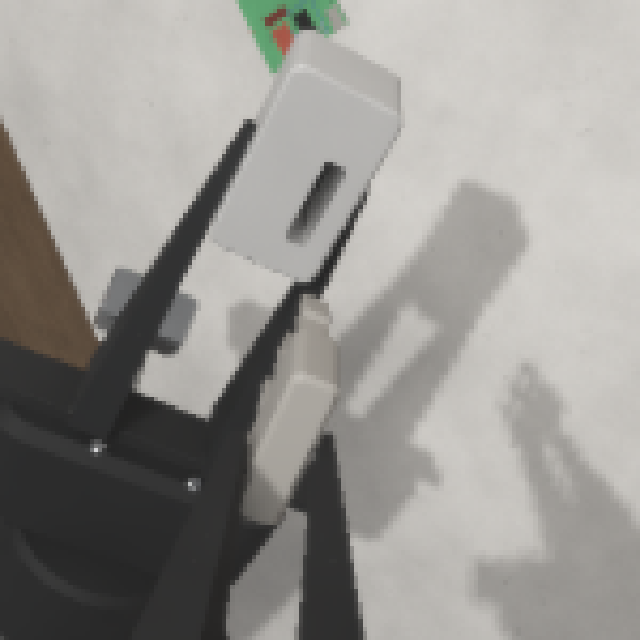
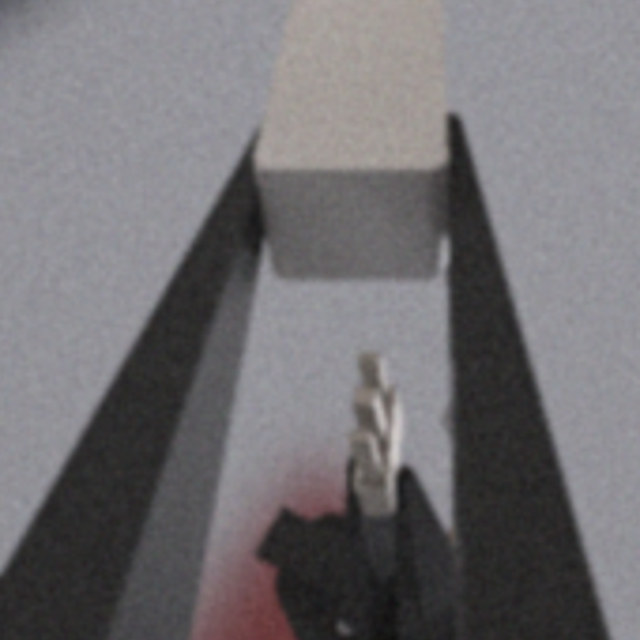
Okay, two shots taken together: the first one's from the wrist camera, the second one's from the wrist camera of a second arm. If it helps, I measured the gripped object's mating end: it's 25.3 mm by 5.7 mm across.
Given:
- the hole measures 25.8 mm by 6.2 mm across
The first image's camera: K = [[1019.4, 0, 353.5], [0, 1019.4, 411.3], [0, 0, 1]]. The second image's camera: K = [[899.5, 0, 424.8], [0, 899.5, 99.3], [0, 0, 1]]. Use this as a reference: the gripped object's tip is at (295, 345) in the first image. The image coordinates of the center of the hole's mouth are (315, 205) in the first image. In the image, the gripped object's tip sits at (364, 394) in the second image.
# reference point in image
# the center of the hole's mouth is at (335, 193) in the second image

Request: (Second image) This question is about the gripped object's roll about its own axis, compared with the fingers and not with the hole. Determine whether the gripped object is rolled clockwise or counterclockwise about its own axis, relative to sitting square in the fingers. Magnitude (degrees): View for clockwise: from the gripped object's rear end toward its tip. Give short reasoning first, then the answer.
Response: Across its tip, its midline runs from (352, 394) to (375, 395)
Square in the fingers, that would run from (354, 390) to (374, 399)
So it's rolled about 23° clockwise
Answer: 23° clockwise
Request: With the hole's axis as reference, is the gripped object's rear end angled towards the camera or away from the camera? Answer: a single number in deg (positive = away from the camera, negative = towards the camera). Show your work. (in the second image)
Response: Tip at (364, 394)
30 mm back along its center line: (377, 441)
If it were straight, that would be at (368, 463)
The difference has a component of 19.3 px away from the camera
At about 3.34 px/mm, that's 19.3 / 3.34 = 5.8 mm
Its rear end leans asin(5.8 / 30) = 11° that way, so its tip points towards the camera
Answer: 11
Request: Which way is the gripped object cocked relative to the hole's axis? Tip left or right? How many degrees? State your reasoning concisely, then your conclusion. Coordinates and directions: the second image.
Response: Tip at (364, 394)
30 mm back along its center line: (377, 441)
If it were straight, that would be at (368, 463)
The difference has a component of 10.4 px right
At about 3.71 px/mm, that's 10.4 / 3.71 = 2.8 mm
Its rear end leans asin(2.8 / 30) = 5° that way, so its tip points left
Answer: 5° left
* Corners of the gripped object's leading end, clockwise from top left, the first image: (303, 292), (329, 303), (287, 396), (262, 386)
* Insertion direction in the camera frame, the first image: [0.02, -0.63, 0.78]
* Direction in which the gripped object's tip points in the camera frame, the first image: [-0.01, -0.45, 0.89]
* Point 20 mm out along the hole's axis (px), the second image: (341, 263)
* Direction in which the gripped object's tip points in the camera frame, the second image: [-0.07, -0.67, -0.74]
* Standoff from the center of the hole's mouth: 70.9 mm
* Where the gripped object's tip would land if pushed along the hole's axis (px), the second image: (350, 180)
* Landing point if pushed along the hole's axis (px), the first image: (312, 189)
